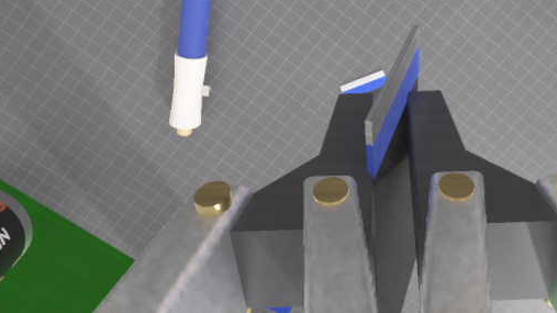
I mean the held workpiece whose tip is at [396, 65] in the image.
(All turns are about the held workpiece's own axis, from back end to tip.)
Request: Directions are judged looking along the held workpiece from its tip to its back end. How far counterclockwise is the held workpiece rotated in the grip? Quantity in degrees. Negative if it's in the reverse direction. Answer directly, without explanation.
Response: -17
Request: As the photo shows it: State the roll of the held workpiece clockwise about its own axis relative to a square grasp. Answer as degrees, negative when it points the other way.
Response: 17
